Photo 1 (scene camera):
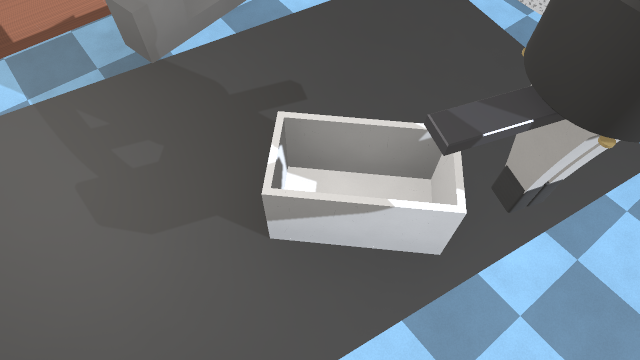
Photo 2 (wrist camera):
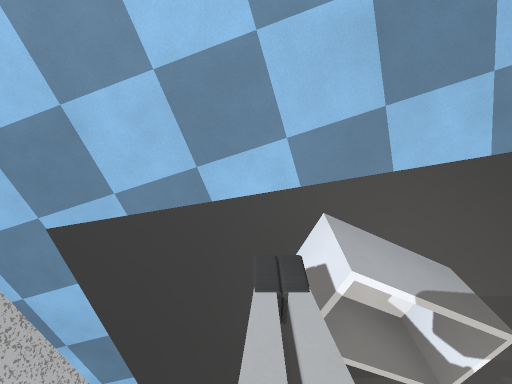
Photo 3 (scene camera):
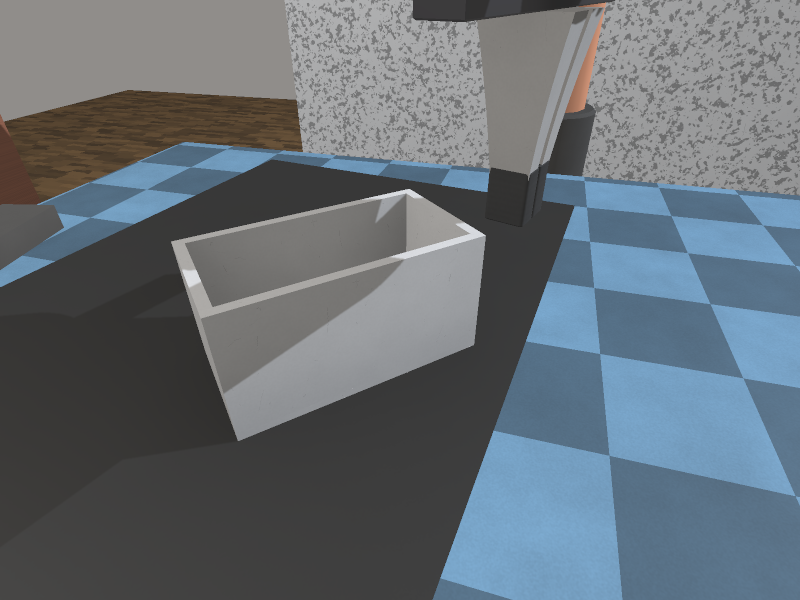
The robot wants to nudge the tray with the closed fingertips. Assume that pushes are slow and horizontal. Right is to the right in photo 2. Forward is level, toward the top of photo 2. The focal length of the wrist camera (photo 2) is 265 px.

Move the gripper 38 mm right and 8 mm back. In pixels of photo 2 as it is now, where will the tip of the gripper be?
(359, 283)

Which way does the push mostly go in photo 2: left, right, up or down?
right

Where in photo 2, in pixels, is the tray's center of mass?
(379, 296)

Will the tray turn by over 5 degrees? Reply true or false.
true
